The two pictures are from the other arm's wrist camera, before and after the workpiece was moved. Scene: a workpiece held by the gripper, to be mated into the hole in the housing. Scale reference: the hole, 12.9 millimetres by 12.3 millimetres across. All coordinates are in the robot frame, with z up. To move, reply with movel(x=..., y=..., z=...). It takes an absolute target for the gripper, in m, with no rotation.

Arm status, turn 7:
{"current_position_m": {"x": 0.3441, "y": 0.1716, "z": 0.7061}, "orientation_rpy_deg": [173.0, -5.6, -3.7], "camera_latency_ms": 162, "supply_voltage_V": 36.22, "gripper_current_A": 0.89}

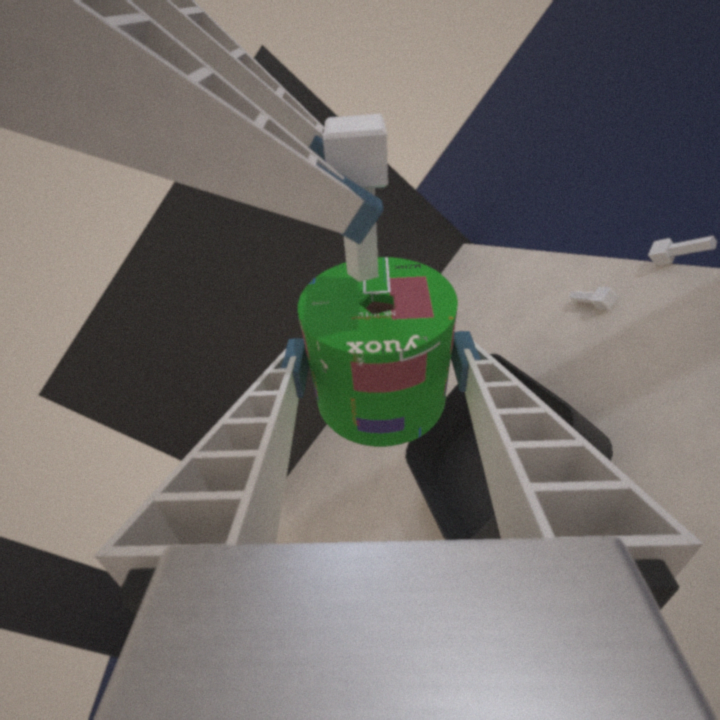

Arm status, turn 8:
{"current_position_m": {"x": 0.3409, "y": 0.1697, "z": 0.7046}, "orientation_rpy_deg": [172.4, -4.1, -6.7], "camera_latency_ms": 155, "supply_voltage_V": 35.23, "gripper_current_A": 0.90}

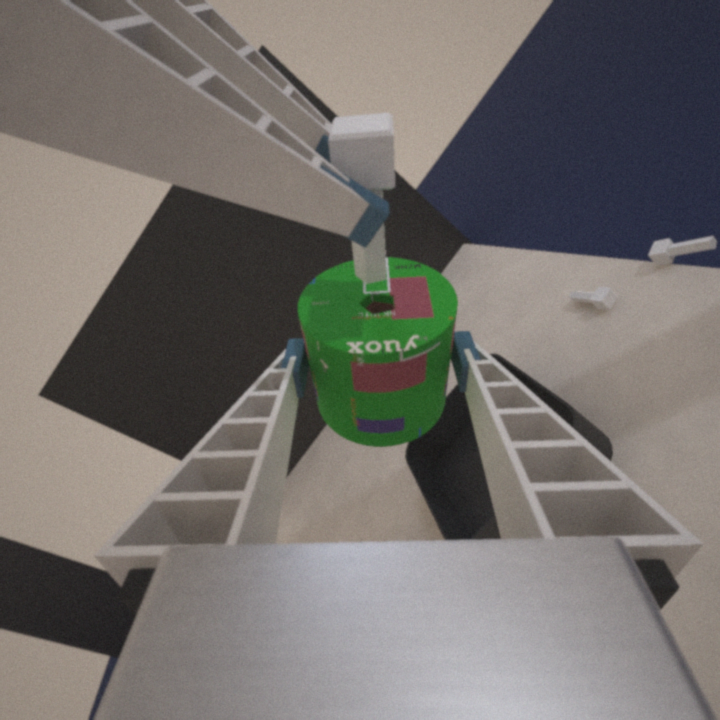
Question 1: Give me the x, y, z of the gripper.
{"x": 0.3409, "y": 0.1697, "z": 0.7046}

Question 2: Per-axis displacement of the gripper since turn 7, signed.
{"x": -0.0032, "y": -0.0019, "z": -0.0015}
